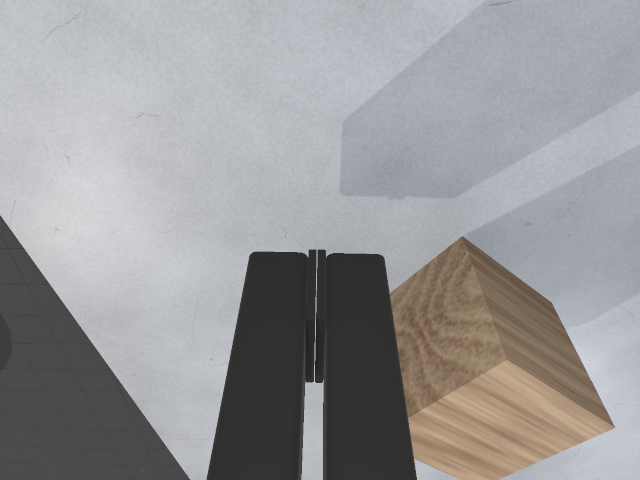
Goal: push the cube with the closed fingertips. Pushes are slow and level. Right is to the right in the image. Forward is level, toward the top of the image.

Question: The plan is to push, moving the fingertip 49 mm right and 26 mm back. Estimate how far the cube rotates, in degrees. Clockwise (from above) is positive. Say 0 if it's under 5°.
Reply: 45
